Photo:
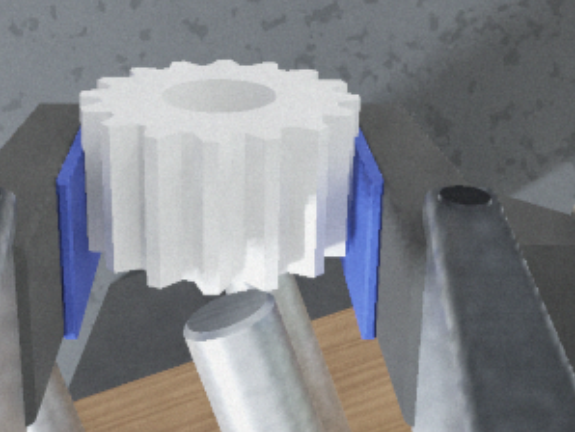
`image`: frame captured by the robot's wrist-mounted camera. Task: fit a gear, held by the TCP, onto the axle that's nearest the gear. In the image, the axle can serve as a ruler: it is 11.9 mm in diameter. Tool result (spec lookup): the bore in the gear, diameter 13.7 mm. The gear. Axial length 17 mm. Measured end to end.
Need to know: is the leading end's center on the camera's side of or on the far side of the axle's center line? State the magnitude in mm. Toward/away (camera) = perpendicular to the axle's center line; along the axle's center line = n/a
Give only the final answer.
Far side, 2.8 mm
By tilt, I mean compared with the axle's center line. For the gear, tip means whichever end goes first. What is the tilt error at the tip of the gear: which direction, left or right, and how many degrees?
Left, 19°
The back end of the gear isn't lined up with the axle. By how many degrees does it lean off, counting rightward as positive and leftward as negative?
+19°
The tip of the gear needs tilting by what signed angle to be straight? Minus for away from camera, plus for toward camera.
+11°
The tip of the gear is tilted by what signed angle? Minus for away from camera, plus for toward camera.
-11°
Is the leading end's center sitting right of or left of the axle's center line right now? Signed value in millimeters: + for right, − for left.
2.7
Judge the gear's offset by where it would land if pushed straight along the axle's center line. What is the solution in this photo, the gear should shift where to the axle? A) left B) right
A
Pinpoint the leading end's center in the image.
(219, 227)
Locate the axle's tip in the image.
(227, 310)
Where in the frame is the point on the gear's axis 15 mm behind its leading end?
(219, 112)
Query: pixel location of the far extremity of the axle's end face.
(222, 296)
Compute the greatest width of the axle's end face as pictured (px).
86 px
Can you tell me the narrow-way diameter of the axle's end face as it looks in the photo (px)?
30 px
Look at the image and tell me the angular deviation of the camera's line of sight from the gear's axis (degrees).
65°
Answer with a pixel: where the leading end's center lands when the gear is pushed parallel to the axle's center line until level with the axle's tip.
(244, 294)
